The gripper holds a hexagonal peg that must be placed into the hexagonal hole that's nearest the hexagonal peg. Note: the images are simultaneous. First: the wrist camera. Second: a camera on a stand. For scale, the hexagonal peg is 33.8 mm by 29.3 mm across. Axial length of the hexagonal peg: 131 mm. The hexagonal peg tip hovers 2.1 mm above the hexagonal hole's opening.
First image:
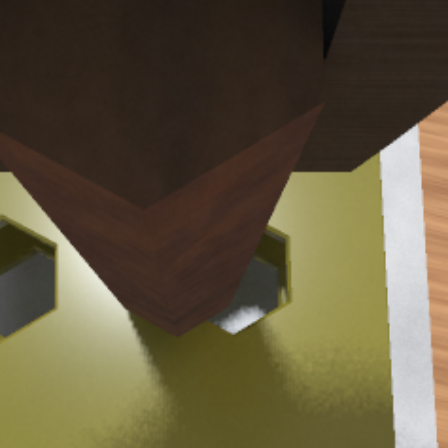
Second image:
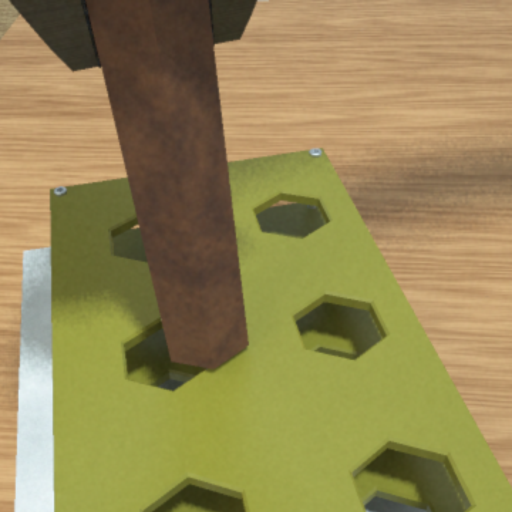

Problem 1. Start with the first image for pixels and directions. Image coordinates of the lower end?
(176, 277)
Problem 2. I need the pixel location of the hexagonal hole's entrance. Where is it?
(231, 270)
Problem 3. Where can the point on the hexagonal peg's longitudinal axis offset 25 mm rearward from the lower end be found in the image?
(174, 260)
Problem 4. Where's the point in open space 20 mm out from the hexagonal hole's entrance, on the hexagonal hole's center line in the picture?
(232, 251)
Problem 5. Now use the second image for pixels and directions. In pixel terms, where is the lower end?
(206, 338)
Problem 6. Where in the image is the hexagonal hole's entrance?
(166, 352)
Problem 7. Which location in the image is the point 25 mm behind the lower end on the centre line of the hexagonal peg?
(197, 286)
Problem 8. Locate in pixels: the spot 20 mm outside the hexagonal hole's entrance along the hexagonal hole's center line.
(160, 314)
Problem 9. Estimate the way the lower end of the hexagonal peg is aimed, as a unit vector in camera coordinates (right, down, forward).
[0.14, 0.72, 0.69]
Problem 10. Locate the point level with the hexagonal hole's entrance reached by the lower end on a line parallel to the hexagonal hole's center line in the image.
(206, 341)
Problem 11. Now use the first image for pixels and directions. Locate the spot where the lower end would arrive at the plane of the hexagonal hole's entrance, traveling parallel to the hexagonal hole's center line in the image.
(176, 279)
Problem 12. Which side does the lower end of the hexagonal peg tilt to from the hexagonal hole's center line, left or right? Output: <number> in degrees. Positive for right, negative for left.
-3.4
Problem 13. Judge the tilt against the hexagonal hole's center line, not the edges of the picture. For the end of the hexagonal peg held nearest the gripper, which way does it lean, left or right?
right
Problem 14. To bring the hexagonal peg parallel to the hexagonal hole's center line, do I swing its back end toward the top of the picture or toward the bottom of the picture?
up
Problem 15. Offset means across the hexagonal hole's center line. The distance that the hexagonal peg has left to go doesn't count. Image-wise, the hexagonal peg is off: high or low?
Low
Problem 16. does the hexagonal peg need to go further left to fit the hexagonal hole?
no
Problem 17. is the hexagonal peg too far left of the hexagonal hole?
yes
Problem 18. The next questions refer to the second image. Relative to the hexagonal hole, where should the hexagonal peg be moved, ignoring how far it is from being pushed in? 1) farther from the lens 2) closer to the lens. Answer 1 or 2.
2
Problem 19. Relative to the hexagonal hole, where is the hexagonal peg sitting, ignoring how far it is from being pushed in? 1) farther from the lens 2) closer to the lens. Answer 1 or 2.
1
